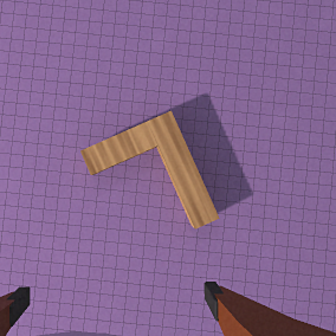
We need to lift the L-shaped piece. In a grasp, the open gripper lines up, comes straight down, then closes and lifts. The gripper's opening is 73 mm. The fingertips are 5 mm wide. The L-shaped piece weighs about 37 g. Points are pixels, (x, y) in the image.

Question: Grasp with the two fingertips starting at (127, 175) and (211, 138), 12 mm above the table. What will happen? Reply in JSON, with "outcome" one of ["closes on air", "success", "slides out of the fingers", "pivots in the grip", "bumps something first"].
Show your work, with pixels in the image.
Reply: Way in: clear.
The fingers overlap it by 8 mm from their tips.
Width at the pads: 20 mm
Once gripped, the pads press on it head-on.
Weight: about 37 g
Center of mass: (157, 161), 14 mm horizontally from the middle of where it's gripped
The pads can hold that.
Answer: {"outcome": "success"}
